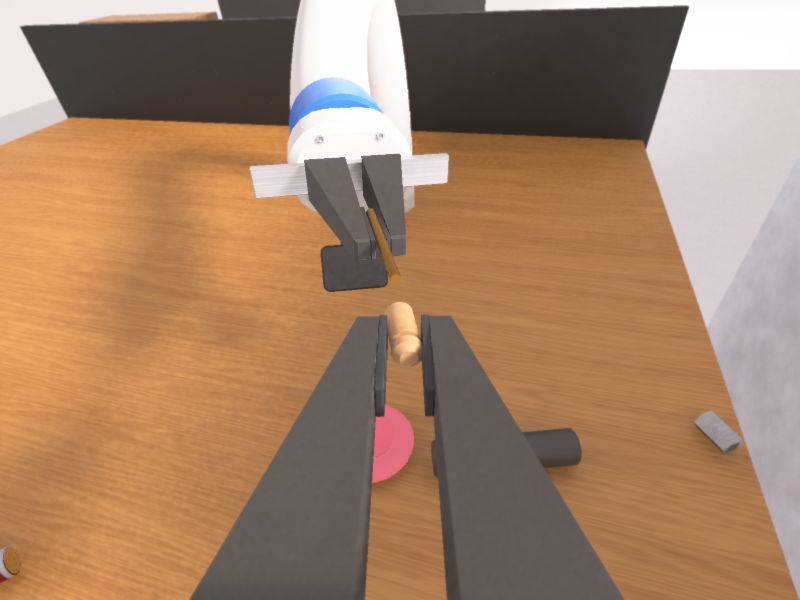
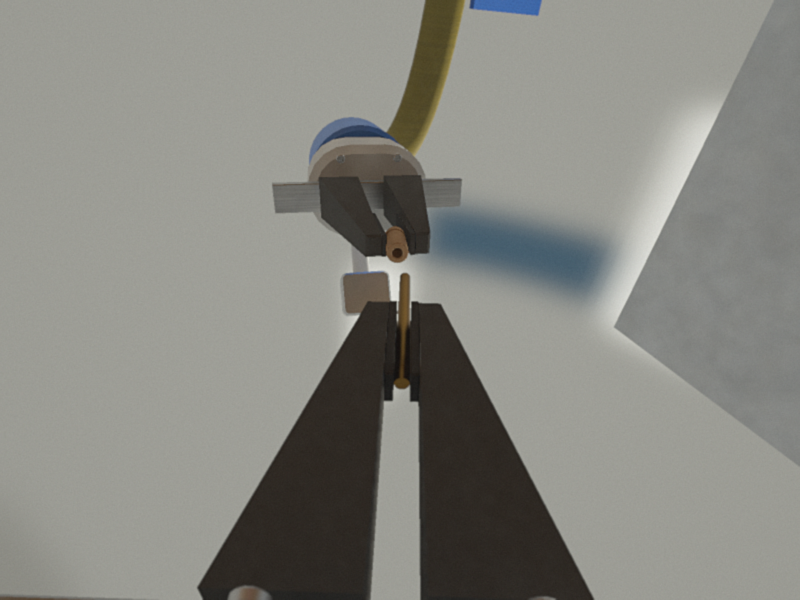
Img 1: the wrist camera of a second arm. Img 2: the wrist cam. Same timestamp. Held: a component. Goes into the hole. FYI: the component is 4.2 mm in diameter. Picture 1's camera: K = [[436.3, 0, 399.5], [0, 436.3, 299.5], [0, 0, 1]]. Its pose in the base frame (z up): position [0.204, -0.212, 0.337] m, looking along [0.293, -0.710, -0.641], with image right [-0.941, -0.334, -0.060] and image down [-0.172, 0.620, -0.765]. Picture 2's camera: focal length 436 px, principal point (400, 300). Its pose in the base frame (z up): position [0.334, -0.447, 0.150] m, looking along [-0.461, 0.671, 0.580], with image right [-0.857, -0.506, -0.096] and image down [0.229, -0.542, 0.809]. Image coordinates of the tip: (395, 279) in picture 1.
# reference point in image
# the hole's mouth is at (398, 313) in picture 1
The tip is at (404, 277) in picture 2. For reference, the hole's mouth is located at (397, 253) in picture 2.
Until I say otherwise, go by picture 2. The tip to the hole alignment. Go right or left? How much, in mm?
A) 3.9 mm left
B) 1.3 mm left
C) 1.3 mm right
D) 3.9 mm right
B
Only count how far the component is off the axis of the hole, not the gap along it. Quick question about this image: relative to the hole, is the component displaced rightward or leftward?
It's displaced rightward.
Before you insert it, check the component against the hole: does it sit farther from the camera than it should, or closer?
Farther
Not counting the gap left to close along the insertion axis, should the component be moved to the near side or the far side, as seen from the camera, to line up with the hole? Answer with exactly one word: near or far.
near
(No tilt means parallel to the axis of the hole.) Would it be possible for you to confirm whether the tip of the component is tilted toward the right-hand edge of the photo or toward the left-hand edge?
It is tilted toward the right-hand edge.
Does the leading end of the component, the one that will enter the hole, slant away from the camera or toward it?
toward
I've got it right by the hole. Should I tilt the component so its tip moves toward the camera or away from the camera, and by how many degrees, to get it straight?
Tip away from the camera, 4°
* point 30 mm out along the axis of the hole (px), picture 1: (388, 272)
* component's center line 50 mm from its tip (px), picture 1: (373, 220)
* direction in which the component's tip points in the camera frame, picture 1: [0.22, 0.58, -0.79]
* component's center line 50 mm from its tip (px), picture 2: (402, 364)
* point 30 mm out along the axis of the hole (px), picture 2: (402, 283)
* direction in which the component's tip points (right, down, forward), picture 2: [0.02, -0.54, 0.84]
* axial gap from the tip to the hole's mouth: 20.4 mm
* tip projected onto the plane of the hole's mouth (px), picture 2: (401, 257)
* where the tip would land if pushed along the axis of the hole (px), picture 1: (403, 308)
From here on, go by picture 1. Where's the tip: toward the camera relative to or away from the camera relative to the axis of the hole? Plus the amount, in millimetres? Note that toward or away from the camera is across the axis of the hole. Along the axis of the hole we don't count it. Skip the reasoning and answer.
toward, 1.5 mm
